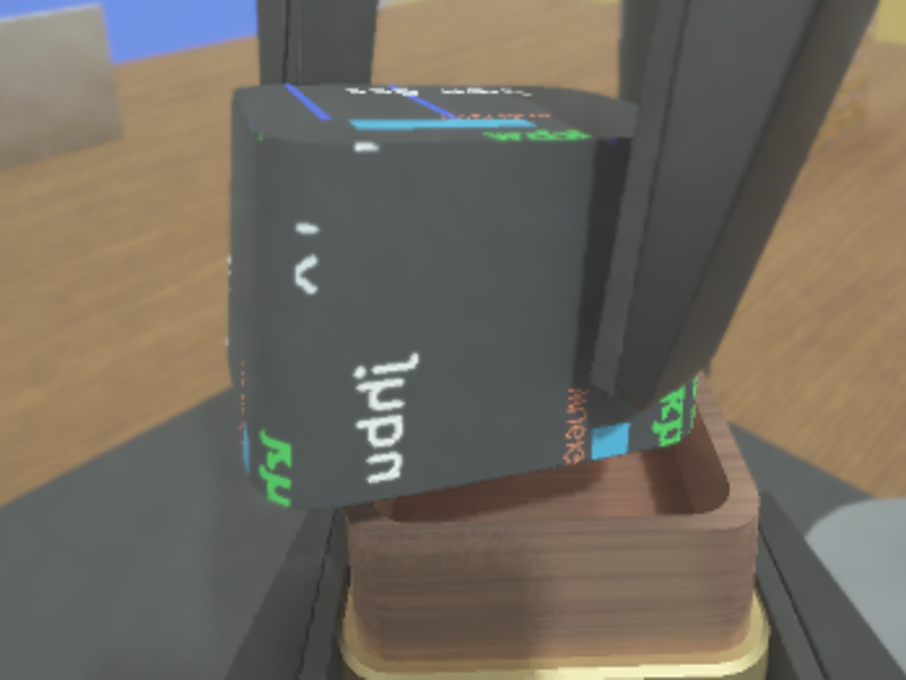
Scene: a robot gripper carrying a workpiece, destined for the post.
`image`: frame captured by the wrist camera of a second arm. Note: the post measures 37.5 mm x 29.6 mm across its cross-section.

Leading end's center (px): (448,382)
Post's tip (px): (542,421)
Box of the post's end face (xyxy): [337, 335, 774, 541]
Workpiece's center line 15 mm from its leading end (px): (455,238)
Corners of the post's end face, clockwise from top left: (377,345), (686,335), (774,528), (337,541)
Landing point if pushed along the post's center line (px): (450,427)
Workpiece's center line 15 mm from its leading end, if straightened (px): (442,246)
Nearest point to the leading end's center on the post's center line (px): (541,376)

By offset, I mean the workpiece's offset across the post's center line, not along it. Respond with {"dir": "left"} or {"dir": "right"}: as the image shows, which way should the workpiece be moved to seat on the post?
{"dir": "right"}

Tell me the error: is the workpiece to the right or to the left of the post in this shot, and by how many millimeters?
To the left, 9 millimeters

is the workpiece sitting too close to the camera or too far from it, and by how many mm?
too close to the camera, 1 mm

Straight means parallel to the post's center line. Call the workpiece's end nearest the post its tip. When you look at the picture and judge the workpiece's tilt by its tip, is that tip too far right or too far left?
The tip is too far left.

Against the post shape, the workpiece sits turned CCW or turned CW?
CCW

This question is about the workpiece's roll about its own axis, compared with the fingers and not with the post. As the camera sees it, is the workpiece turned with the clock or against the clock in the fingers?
with

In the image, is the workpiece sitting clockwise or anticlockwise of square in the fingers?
clockwise

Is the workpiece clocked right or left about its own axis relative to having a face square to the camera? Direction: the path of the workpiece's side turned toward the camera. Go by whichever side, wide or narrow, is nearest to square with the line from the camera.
Right

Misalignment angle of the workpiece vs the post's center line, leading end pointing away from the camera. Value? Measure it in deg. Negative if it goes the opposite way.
-8

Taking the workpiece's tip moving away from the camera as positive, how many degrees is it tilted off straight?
-8°
